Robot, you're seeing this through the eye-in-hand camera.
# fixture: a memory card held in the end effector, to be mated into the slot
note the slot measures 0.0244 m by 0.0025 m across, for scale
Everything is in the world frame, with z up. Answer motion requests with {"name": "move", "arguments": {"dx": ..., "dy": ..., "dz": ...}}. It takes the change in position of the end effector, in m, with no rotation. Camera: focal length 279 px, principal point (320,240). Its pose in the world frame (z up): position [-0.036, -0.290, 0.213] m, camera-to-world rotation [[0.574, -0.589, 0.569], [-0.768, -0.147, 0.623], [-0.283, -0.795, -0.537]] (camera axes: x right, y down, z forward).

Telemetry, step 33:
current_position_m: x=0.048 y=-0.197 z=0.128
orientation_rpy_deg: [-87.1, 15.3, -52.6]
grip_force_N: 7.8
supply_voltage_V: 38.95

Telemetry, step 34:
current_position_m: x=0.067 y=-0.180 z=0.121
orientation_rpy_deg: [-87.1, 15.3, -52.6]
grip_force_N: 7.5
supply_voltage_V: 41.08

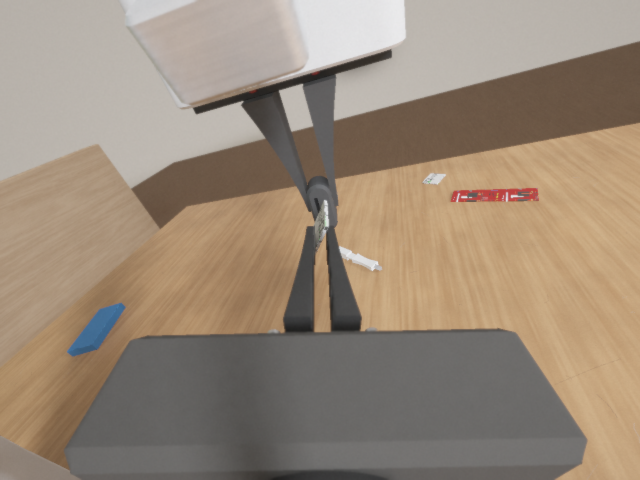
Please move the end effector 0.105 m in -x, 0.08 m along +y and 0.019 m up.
{"name": "move", "arguments": {"dx": -0.105, "dy": 0.080, "dz": 0.019}}
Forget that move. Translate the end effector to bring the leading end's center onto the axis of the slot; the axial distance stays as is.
{"name": "move", "arguments": {"dx": 0.000, "dy": 0.000, "dz": 0.000}}
